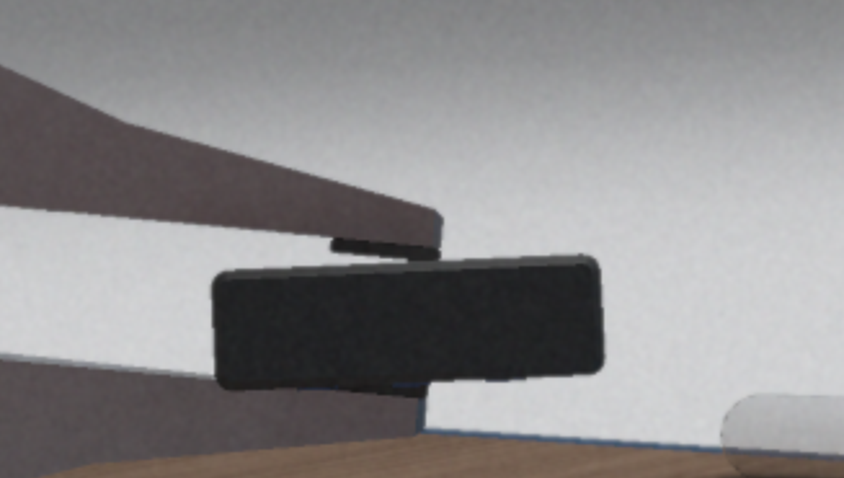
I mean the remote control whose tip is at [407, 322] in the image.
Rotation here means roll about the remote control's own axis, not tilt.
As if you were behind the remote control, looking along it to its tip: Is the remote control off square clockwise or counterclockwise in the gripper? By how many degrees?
clockwise, 8°

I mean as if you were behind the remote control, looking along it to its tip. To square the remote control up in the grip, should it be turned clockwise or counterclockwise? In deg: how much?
counterclockwise, 8°

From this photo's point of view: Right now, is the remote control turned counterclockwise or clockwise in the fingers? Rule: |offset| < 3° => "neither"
counterclockwise

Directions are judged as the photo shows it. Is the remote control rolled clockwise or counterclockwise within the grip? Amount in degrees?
counterclockwise, 8°
